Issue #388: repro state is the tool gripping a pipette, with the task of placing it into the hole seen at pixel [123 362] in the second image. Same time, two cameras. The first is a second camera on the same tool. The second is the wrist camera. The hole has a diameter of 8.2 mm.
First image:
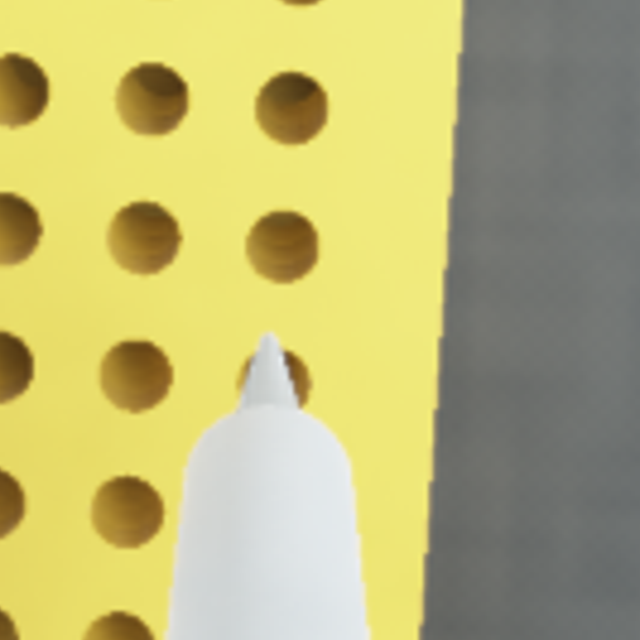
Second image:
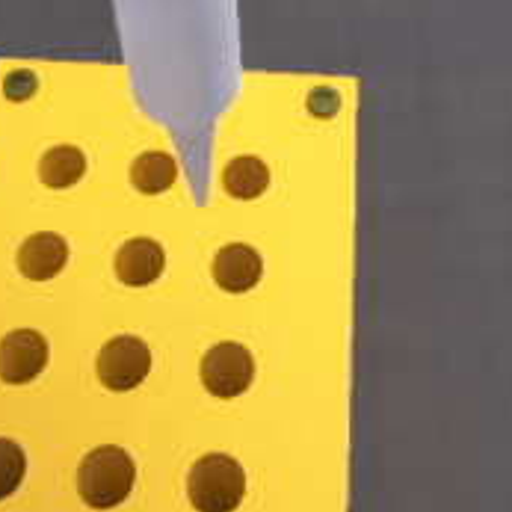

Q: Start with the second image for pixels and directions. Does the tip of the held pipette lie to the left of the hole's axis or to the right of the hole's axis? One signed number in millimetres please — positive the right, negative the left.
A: 13
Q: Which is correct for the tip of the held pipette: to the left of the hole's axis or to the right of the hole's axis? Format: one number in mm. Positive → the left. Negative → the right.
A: -13
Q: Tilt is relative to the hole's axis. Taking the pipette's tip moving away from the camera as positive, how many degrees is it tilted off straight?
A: 2.9°
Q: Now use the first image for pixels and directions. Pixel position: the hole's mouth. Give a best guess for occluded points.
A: [143, 238]
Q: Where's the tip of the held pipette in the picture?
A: [268, 341]
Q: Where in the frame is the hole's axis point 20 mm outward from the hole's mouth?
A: [130, 285]
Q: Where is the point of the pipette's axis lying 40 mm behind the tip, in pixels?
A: [267, 557]
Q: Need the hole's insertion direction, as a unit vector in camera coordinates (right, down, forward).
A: [0.00, -0.04, 1.00]
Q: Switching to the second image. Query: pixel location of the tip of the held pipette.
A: [201, 202]
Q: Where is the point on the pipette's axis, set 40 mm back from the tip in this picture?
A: [178, 20]
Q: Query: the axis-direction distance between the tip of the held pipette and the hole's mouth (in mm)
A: 44 mm
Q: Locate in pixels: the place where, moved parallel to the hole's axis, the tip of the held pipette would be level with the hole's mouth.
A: [216, 351]
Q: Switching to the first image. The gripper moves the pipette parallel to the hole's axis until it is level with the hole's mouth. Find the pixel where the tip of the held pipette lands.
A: [267, 223]
